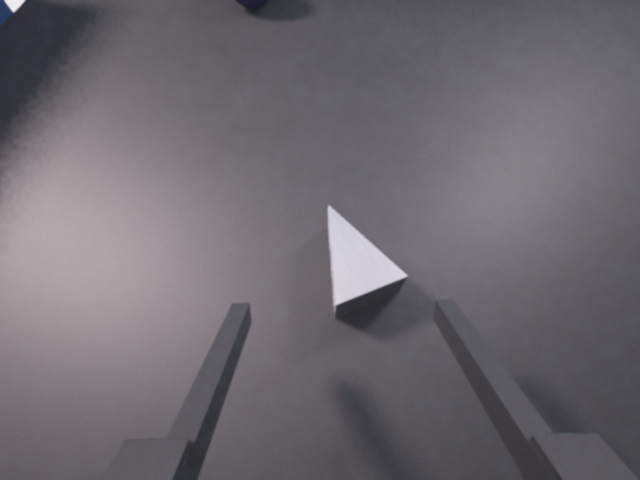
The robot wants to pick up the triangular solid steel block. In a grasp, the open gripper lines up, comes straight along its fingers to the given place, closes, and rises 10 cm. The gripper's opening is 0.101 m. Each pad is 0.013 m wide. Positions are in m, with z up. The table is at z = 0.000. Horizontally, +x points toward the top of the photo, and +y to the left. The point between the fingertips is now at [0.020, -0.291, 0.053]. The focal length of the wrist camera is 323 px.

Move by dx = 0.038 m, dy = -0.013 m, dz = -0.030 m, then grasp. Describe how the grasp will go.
It's held firmly, and lifts cleanly.

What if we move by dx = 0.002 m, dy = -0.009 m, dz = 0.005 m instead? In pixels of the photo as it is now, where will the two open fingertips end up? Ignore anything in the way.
[265, 305] and [451, 302]
